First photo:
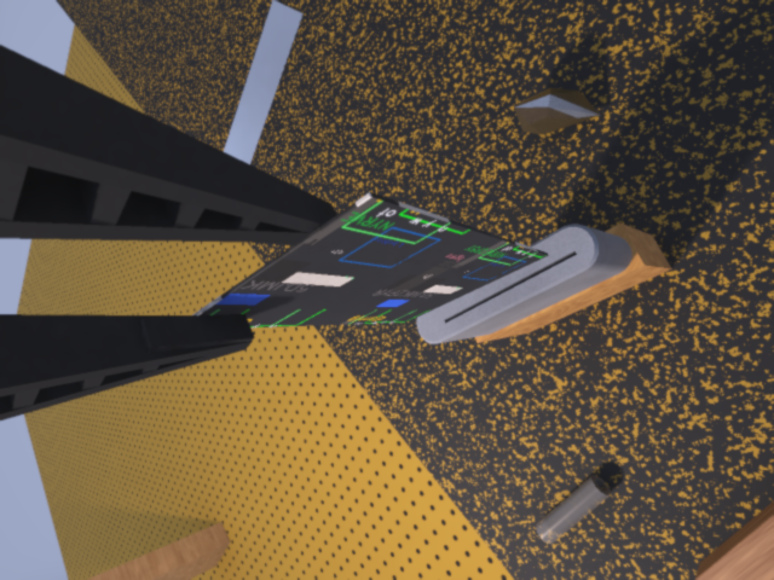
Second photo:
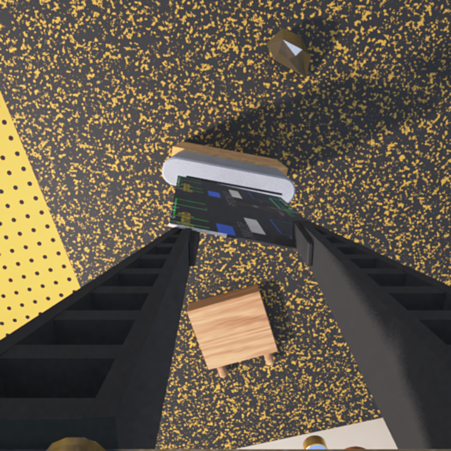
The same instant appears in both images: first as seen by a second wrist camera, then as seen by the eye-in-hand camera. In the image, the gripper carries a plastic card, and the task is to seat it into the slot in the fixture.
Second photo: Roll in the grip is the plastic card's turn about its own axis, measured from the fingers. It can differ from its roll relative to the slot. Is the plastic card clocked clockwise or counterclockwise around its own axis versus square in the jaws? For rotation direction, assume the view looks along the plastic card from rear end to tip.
clockwise

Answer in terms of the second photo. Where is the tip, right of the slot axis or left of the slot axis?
left

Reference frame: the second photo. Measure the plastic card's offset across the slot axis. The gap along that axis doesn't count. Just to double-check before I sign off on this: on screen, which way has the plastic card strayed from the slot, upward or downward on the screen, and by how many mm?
Upward, 2.1 mm

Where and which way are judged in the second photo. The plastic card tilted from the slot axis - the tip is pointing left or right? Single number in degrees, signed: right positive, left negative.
-5

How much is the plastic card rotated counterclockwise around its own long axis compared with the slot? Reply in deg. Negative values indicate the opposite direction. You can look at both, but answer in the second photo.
-2

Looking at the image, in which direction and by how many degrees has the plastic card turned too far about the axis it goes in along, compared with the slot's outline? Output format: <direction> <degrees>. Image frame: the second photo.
clockwise 2
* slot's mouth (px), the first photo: [504, 290]
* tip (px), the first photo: [470, 290]
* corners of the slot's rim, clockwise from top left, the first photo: [446, 319], [572, 252], [574, 255], [447, 322]
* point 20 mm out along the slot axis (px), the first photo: [475, 291]
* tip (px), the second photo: [230, 187]
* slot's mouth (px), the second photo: [234, 185]
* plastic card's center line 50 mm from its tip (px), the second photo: [244, 211]
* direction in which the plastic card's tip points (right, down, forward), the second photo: [-0.09, -0.28, 0.96]
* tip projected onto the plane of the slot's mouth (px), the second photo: [229, 181]
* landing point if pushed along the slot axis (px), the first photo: [494, 290]

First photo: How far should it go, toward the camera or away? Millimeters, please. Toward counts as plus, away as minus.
+3.5 mm

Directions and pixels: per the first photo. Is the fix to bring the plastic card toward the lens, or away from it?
Toward the lens, 3.5 mm.

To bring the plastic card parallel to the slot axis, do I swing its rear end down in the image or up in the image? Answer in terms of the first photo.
down

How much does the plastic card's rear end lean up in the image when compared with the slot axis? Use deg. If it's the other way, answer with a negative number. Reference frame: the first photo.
3
